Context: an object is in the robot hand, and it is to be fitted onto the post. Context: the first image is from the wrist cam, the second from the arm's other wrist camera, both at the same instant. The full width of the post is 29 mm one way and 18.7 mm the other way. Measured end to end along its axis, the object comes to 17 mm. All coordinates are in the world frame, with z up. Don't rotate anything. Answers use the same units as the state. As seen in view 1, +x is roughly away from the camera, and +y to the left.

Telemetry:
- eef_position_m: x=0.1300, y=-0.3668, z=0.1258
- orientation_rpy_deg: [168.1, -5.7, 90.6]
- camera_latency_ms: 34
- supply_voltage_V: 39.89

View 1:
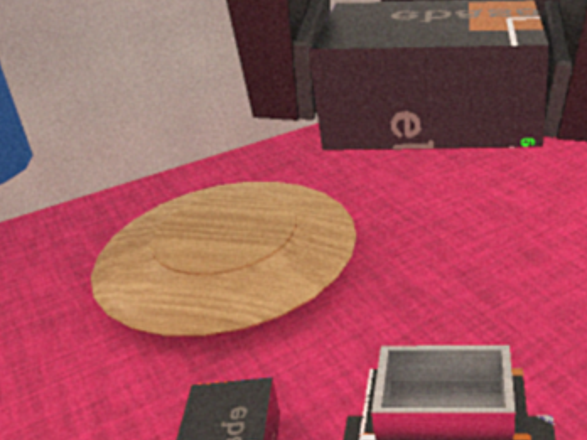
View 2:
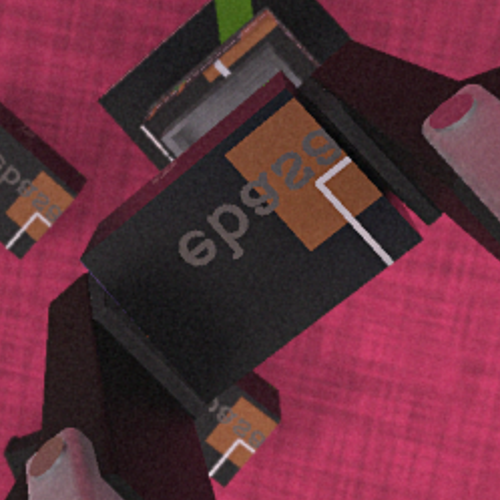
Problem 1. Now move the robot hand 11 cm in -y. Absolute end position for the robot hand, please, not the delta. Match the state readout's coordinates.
x=0.1300, y=-0.4768, z=0.1258
